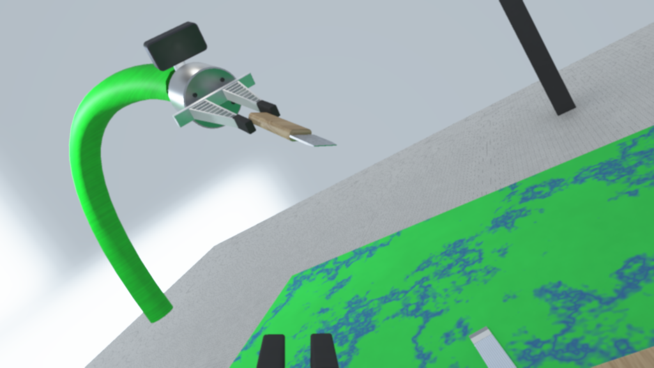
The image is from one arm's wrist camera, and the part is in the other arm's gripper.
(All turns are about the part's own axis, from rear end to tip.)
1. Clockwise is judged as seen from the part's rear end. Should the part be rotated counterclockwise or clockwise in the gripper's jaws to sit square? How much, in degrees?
30° clockwise
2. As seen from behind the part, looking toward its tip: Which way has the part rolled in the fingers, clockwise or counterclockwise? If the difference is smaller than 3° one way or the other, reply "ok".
counterclockwise
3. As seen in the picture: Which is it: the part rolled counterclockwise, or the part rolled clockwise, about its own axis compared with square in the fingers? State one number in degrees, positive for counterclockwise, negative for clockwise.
-30
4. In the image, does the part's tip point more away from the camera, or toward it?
toward
